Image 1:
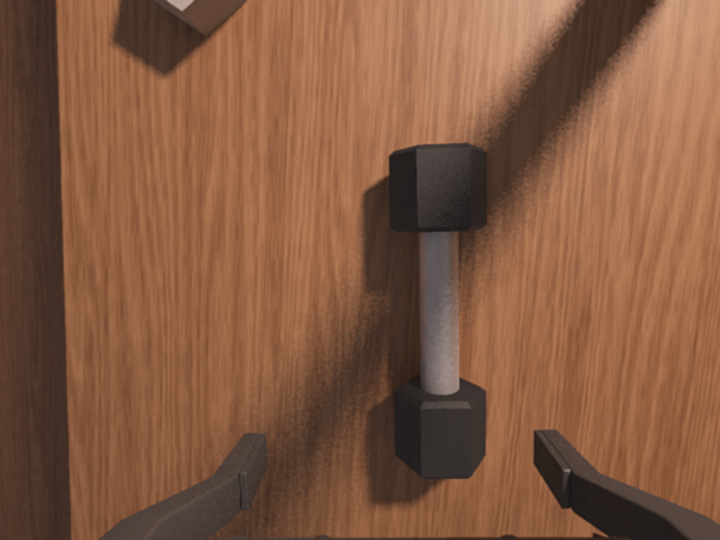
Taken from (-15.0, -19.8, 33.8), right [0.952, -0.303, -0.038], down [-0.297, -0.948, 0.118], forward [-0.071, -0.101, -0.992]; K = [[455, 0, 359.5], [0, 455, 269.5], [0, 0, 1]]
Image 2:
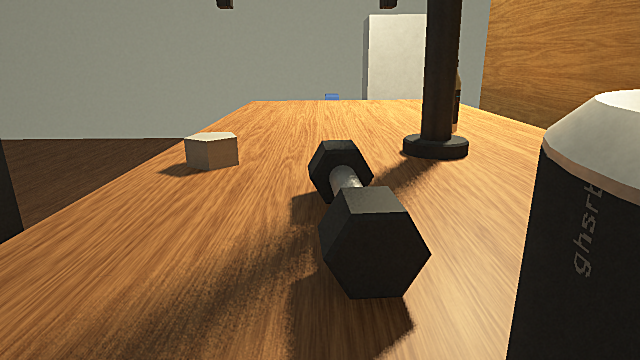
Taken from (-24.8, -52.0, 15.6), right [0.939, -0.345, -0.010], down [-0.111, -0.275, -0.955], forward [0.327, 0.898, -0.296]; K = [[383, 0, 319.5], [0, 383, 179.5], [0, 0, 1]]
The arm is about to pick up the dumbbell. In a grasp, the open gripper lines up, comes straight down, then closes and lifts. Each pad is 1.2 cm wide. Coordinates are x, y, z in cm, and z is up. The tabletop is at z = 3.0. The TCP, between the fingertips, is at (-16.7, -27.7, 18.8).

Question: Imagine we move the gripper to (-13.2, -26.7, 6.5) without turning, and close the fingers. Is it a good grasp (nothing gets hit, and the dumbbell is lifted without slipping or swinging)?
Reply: No.

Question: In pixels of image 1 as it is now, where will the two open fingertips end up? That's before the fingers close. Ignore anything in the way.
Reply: (363, 318) and (515, 314)

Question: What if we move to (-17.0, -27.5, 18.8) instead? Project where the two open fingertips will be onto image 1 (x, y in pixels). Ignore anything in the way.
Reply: (256, 446) and (521, 443)

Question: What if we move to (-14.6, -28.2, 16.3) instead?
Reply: (333, 415) and (565, 412)

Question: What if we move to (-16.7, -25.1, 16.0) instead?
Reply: (263, 357) and (492, 352)

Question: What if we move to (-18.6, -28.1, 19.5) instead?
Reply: (213, 487) and (487, 485)

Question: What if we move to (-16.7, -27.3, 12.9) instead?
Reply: (293, 379) and (488, 376)

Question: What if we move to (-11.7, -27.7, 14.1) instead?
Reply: (396, 366) and (607, 362)

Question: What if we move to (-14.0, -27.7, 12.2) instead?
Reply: (350, 367) and (541, 363)

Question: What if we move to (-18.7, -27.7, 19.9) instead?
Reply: (200, 484) and (482, 482)
